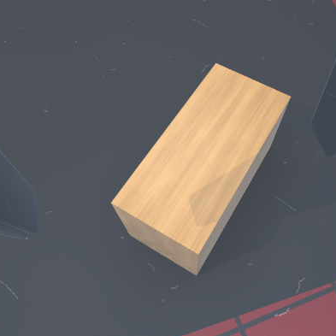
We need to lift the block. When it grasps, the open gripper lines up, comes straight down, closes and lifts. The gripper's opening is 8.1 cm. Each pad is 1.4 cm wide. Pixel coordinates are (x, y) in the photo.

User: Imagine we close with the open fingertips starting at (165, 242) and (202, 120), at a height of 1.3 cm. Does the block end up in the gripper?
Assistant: No
